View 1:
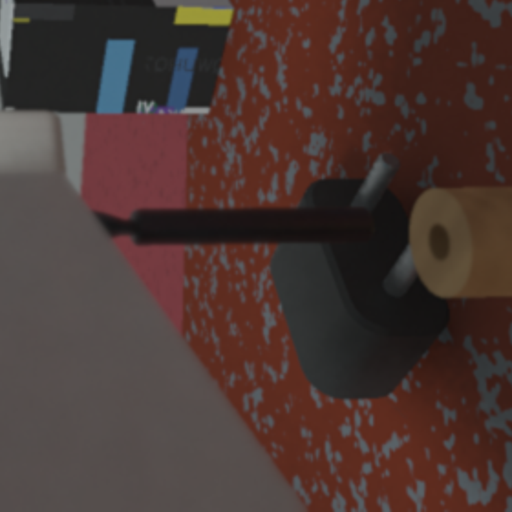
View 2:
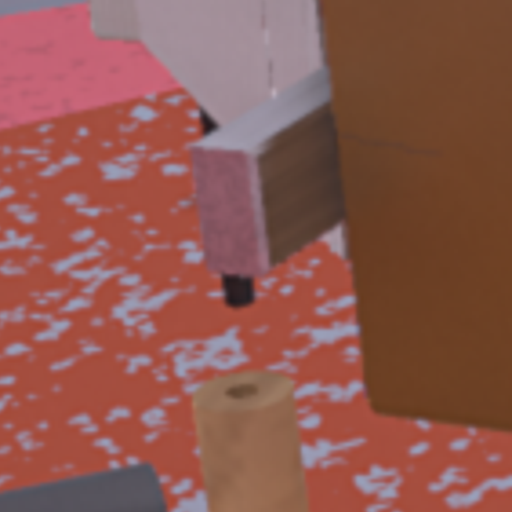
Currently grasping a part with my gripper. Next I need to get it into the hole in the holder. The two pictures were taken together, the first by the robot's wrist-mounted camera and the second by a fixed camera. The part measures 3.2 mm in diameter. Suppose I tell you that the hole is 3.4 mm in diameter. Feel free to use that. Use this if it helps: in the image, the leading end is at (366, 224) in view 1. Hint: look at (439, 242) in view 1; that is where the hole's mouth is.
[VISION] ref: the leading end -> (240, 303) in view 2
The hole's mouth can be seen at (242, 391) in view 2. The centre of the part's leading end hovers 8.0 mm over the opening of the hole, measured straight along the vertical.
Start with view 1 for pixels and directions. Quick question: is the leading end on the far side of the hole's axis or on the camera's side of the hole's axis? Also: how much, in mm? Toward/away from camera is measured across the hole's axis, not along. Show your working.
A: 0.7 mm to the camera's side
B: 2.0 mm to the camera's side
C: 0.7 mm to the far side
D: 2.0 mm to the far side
View 1: leading end at (366, 224), hole at (439, 242)
View 2: leading end at (240, 303), hole at (242, 391)
Let g be the gap along the axis, d the offset away from view 1's camera, and s the offset downward in view 1
s ≈ -1.7 mm
In view 1 it looks 5.8 mm out along the axis: 0.85 g + 0.52 d + 0.01 s = 5.8
In view 2 it looks 0.9 mm across the axis (right is positive): -0.87 d + 0.49 s = 0.9
Solving: g = 8.1 mm, d = -2.0 mm
=> B
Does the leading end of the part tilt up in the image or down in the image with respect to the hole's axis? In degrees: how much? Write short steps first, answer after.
Leading end at (366, 224)
20 mm back along its center line: (150, 227)
If it were straight, that would be at (150, 226)
The difference has a component of 0.3 px down in the image
At about 11.66 px/mm, that's 0.3 / 11.66 = 0.0 mm
Its tail end leans asin(0.0 / 20) = 0° that way
=> 0°
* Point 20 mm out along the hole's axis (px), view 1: (231, 244)
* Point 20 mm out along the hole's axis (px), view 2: (216, 194)
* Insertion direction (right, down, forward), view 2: [0.13, 0.88, 0.46]
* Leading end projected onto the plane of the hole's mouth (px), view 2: (250, 380)
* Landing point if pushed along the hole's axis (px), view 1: (449, 223)
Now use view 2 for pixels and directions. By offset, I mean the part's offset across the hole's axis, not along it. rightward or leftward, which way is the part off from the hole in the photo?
rightward
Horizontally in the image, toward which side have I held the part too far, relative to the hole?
The right.
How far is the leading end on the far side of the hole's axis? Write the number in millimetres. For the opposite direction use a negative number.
2.4
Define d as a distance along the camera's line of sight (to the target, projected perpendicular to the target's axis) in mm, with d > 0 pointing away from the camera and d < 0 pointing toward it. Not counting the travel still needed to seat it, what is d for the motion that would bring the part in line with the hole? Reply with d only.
-2.4
